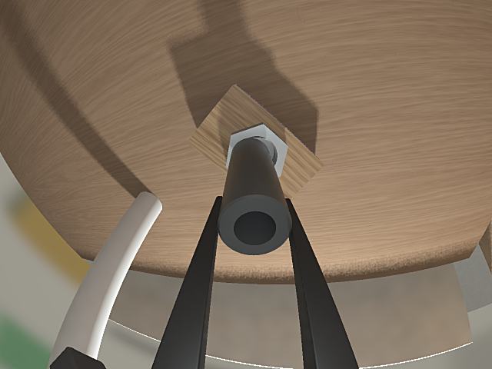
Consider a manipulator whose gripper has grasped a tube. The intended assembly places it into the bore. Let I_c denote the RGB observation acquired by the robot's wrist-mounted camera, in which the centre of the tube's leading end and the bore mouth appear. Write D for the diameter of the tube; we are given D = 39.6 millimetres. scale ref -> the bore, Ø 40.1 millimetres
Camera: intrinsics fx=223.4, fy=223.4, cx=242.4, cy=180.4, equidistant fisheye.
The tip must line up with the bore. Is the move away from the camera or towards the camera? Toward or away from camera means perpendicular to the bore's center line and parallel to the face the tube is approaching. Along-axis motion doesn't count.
Away

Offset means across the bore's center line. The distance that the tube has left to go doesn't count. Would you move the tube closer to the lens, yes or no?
No
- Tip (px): (250, 156)
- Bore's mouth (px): (256, 156)
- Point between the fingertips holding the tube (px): (253, 200)
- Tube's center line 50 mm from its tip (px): (251, 175)
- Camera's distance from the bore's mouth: 23.5 cm
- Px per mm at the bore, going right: 1.0
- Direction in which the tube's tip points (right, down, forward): [0.01, -0.40, 0.91]
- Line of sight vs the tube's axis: 18°

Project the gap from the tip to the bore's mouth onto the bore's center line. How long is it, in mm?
Can't tell exactly at this size: about 0 to 10 mm. A closer look would help.
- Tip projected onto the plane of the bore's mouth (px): (250, 154)
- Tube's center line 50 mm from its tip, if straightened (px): (251, 175)
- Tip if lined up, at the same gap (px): (257, 158)
